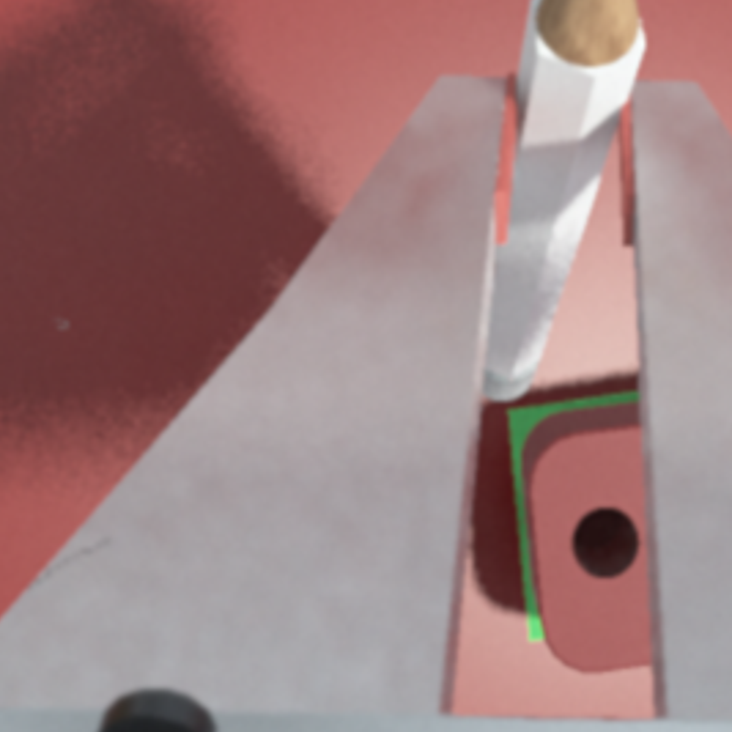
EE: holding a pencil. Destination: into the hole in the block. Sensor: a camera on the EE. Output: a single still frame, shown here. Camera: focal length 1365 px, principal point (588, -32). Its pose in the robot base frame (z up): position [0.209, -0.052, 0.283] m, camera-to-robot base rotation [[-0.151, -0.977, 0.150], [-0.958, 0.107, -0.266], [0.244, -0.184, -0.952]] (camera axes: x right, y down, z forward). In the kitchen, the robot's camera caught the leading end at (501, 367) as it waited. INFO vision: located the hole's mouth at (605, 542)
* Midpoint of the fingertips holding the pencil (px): (568, 97)
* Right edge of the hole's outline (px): (639, 541)
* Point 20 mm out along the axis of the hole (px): (619, 571)
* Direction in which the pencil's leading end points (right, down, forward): [-0.12, 0.52, 0.84]

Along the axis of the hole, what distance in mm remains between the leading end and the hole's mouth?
Hard to tell when looking along the axis: roughly 15 to 43 mm. A look from the side would help.
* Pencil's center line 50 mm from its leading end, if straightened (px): (516, 413)
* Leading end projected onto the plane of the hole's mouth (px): (493, 344)

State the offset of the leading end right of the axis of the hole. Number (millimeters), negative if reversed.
-21

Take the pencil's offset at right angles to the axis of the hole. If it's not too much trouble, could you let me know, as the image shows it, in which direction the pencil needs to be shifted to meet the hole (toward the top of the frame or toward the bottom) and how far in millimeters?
Toward the bottom of the frame, 35 mm

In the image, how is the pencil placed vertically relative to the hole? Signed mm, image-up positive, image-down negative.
+35 mm

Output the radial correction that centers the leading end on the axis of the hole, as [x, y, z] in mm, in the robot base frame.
[-37.5, -14.9, 2.5]

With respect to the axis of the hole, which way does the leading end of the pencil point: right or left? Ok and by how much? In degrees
Left, 2°

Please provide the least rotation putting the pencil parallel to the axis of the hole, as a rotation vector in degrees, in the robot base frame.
[-5, -21, 3]

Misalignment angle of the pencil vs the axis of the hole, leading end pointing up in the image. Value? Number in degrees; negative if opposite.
-22

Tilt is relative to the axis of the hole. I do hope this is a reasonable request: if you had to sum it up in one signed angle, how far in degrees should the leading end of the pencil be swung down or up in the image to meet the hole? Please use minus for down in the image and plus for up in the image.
+22°

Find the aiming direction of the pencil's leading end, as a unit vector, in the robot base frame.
[-0.37, -0.05, -0.93]
